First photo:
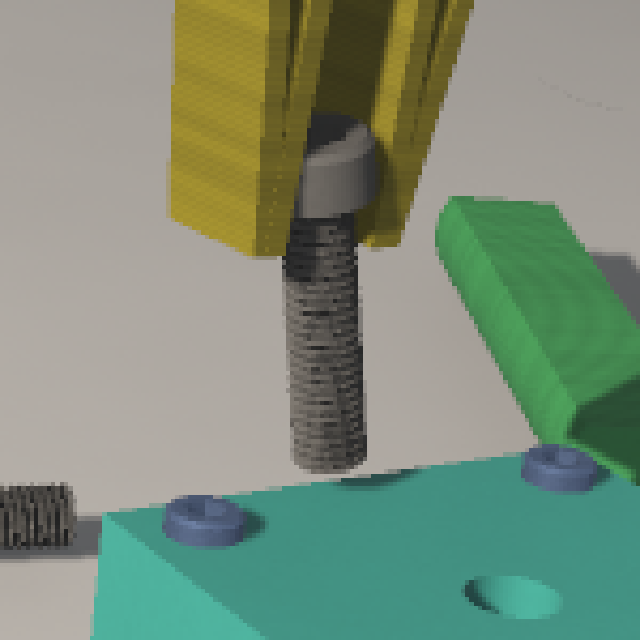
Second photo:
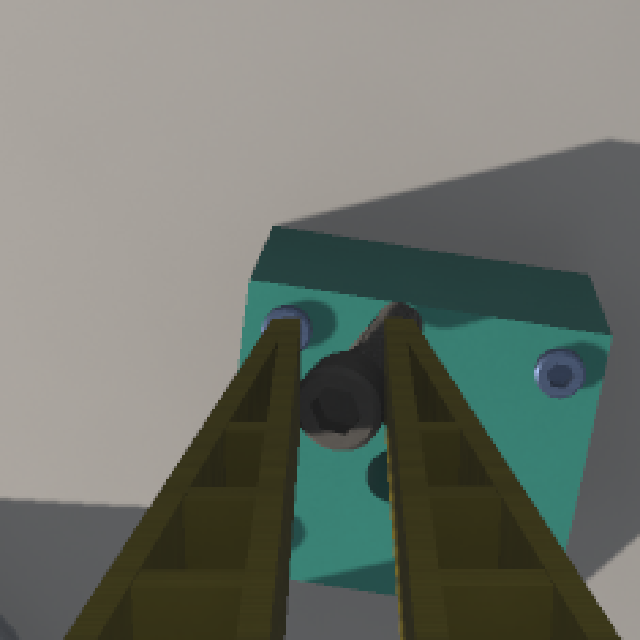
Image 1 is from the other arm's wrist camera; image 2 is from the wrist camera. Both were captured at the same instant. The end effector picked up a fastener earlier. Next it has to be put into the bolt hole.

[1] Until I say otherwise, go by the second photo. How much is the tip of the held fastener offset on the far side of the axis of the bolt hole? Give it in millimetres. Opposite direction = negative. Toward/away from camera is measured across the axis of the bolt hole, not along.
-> -21

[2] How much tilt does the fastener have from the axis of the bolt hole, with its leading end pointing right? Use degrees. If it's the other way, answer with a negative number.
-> +12.2
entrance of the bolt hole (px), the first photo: [513, 596]
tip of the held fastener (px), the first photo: [330, 457]
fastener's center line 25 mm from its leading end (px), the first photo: [314, 165]
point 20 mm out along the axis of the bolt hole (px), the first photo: [550, 341]
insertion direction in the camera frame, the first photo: [-0.12, 0.96, 0.27]
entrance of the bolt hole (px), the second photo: [395, 476]
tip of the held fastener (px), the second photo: [400, 324]
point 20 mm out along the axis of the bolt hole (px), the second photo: [390, 555]
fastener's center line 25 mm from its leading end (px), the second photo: [342, 401]
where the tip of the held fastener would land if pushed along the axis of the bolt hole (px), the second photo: [400, 317]
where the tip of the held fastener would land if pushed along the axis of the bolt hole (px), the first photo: [325, 491]
